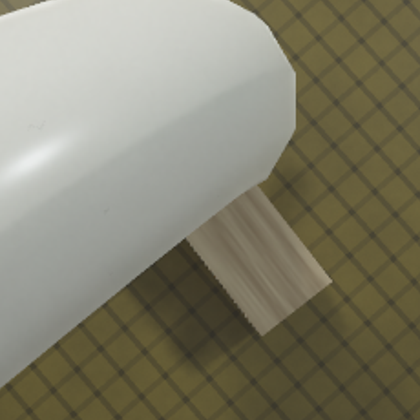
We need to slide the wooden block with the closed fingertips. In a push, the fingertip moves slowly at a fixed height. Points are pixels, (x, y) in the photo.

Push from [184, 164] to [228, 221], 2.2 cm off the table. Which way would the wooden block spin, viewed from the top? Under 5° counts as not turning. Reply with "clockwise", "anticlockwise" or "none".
none
